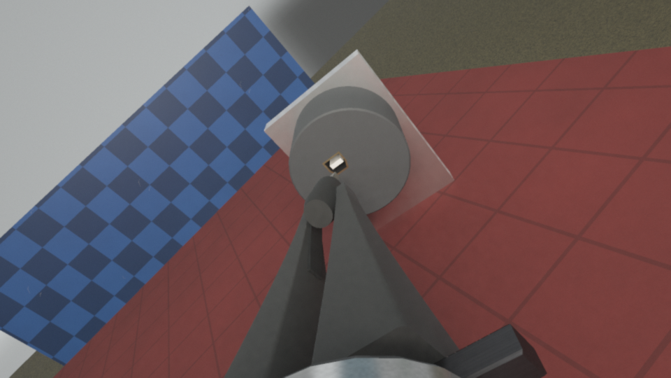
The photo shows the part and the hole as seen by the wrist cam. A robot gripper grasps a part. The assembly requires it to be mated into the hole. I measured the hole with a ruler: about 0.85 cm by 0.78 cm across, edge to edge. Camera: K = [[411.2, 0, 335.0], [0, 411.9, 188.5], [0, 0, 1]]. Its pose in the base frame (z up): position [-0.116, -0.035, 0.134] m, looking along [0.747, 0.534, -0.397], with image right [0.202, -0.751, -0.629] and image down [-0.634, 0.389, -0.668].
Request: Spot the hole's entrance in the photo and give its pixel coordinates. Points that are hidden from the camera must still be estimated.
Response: (336, 164)

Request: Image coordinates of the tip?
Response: (333, 183)

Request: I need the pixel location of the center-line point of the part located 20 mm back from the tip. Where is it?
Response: (327, 195)

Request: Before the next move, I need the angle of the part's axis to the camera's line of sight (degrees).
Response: 16 degrees

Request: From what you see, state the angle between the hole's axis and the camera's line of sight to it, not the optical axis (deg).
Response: 27 degrees

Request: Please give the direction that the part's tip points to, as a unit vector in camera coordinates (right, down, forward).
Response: [0.12, -0.26, 0.96]

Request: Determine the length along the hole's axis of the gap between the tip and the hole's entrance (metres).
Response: 0.010 m

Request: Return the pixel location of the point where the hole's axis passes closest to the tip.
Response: (337, 174)

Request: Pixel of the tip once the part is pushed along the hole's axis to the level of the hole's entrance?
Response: (333, 172)

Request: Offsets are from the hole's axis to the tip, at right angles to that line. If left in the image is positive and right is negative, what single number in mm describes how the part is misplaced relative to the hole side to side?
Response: +2 mm

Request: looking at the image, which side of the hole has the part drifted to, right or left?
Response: left

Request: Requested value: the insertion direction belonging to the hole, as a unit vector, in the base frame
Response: [0.96, 0.27, 0.00]

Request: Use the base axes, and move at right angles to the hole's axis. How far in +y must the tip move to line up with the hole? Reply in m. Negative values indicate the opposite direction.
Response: -0.004

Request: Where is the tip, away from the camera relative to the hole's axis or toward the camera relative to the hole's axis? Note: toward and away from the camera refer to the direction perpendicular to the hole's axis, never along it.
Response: Away

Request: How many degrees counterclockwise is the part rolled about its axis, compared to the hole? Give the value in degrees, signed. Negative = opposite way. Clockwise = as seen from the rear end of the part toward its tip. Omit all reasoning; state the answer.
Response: +2

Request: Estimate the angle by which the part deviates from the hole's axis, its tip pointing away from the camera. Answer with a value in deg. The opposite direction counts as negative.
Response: +15

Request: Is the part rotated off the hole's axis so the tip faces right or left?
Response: Right

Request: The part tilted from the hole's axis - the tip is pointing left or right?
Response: Right

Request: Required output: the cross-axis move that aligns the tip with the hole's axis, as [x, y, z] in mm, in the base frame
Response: [1.0, -3.6, 2.4]
